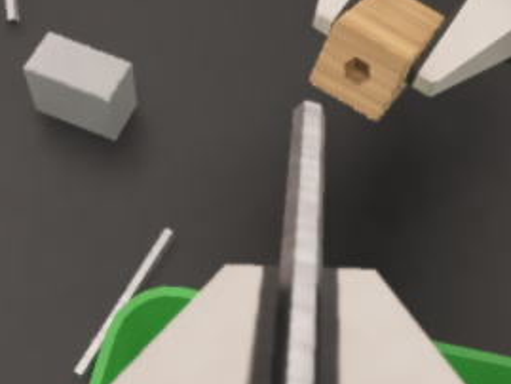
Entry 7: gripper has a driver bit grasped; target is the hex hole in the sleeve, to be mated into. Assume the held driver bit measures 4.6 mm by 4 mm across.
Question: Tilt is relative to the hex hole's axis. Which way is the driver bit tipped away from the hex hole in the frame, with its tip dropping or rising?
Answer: rising
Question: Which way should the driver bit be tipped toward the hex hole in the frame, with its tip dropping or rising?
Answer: dropping
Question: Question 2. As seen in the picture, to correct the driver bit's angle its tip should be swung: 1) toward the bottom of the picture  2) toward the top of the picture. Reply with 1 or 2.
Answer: 1
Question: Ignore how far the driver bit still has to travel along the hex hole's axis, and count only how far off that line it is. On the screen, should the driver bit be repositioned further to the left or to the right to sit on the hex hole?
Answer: It should be repositioned further to the left.
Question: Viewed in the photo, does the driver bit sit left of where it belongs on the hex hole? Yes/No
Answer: No
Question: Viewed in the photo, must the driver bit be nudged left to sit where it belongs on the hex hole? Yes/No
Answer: Yes
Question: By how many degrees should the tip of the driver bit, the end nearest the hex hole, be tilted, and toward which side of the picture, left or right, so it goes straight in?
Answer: 21° to the right
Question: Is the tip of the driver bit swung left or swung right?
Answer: It's swung left.
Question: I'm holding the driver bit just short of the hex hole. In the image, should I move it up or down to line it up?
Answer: down
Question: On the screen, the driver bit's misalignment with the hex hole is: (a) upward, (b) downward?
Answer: (a) upward
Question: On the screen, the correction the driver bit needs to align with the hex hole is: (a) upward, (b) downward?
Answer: (b) downward
